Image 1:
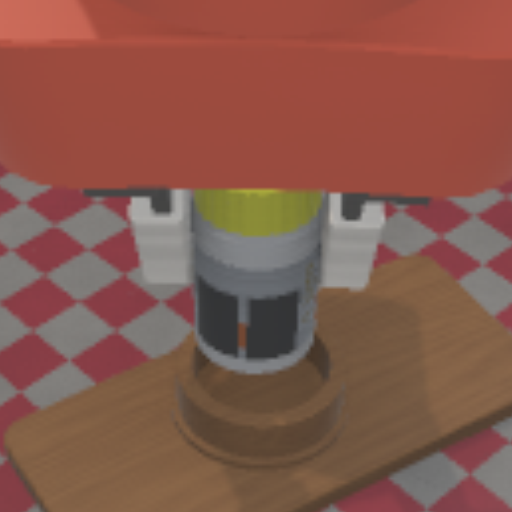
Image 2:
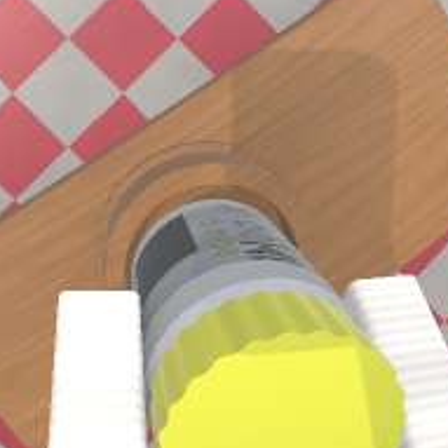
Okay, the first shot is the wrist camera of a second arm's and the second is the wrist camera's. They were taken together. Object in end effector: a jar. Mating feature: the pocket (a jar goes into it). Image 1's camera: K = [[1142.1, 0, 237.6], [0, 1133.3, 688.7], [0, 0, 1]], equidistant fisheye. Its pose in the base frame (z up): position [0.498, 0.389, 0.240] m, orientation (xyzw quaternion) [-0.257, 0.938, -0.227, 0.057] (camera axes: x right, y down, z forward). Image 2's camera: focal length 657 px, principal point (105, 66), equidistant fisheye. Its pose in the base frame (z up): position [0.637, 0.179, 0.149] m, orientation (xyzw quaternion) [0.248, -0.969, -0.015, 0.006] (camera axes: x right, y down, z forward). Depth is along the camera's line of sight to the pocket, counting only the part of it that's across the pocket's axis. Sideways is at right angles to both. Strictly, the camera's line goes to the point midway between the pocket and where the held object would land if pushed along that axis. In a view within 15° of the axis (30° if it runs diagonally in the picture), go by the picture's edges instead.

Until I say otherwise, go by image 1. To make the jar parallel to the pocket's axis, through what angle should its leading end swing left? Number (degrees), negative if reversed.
0
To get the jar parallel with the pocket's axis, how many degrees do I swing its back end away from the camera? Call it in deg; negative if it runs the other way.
0
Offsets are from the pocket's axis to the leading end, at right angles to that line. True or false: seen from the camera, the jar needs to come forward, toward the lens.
True
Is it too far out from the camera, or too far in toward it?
Too far out from the camera, 2 mm.
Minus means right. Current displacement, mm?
2 mm
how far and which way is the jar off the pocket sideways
2 mm left
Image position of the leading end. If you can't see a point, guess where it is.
(254, 336)
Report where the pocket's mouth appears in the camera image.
(261, 361)
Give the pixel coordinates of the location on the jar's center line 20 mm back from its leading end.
(255, 279)
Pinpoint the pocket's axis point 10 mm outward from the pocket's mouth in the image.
(262, 335)
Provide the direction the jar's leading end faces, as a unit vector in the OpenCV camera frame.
[-0.01, 0.45, 0.89]
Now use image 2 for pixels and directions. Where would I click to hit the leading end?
(209, 272)
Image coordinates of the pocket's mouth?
(213, 269)
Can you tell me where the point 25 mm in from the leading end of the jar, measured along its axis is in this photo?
(233, 326)
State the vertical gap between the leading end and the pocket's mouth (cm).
0.7
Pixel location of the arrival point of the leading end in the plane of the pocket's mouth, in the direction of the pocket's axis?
(203, 260)
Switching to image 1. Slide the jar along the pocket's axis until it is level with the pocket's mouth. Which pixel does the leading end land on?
(253, 356)
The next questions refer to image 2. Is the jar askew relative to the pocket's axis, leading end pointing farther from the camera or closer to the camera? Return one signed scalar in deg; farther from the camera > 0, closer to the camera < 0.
0
